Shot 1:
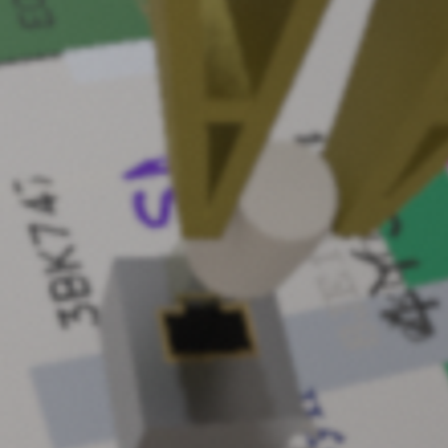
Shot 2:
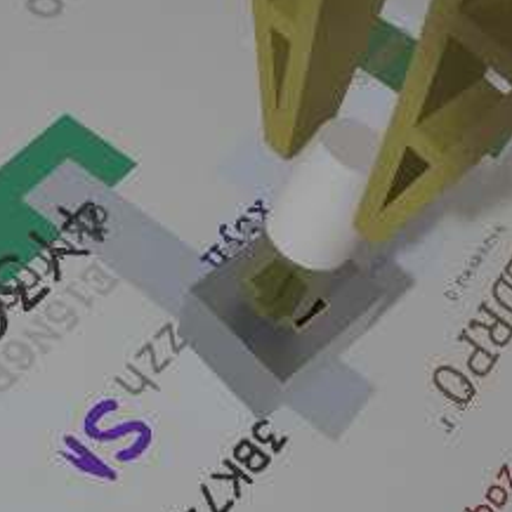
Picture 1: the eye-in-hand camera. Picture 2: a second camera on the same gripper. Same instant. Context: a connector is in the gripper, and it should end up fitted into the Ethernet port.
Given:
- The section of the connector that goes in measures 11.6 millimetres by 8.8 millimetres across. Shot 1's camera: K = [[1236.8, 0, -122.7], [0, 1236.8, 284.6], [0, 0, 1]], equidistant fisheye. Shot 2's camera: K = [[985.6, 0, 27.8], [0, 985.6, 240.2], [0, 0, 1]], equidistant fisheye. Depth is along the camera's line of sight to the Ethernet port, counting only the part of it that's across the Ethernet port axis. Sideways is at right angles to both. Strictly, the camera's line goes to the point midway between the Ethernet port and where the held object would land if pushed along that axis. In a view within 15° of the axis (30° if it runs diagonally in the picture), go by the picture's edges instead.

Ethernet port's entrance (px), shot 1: [207, 332]
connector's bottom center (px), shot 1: [206, 282]
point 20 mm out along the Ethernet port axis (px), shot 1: [241, 250]
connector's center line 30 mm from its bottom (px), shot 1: [274, 203]
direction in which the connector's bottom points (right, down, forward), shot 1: [-0.02, 0.30, 0.95]
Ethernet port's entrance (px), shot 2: [288, 292]
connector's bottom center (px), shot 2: [272, 297]
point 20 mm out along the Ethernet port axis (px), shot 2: [315, 228]
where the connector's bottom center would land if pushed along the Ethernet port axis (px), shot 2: [266, 310]
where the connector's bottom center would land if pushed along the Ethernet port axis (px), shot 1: [200, 298]

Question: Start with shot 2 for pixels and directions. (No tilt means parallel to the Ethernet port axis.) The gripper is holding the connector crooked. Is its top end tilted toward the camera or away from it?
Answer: away

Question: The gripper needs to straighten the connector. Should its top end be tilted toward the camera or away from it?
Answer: toward

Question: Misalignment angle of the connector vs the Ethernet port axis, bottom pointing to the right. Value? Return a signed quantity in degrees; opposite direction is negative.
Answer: -6

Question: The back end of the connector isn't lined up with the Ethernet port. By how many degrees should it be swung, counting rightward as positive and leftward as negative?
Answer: -6°

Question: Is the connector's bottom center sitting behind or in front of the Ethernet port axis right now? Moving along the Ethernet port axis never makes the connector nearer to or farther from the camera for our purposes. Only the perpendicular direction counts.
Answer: in front
